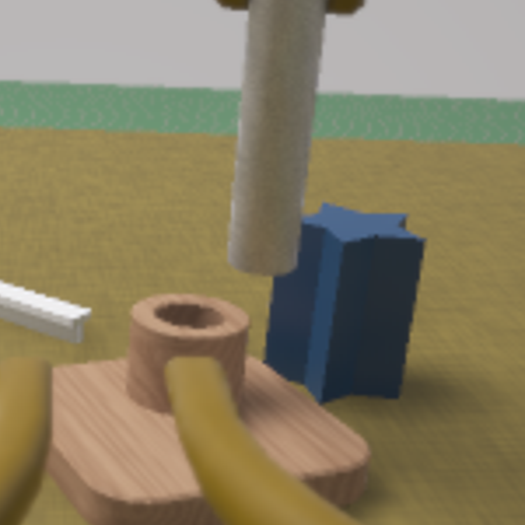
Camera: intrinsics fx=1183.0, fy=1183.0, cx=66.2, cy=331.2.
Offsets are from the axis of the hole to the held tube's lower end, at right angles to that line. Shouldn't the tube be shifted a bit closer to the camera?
Yes
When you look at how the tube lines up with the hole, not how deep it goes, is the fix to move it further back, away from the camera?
No
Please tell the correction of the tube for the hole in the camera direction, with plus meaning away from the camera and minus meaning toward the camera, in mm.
-5.7 mm
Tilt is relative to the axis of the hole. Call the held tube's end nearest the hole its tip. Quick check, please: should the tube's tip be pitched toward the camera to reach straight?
Yes
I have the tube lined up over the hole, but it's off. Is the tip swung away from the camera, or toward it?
Away from the camera.
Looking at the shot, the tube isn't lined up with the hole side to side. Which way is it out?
Right
